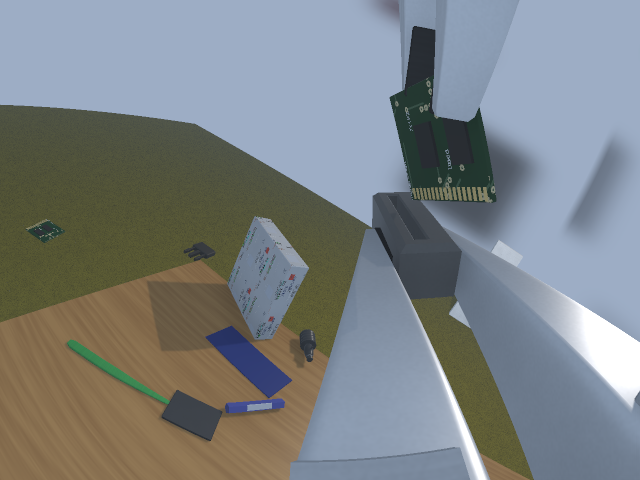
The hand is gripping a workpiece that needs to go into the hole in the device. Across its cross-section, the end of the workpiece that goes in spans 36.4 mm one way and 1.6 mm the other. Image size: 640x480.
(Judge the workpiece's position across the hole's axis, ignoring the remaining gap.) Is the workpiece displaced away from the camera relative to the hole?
No

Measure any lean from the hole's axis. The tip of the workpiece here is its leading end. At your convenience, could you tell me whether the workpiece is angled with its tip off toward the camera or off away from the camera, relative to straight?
Toward

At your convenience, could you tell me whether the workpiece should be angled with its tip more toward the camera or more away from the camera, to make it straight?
Away

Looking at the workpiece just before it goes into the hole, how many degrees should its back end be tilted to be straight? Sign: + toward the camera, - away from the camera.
+10°

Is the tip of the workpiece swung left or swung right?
It's swung right.

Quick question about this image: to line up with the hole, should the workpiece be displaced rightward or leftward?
It should be displaced leftward.

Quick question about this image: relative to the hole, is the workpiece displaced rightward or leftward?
It's displaced rightward.
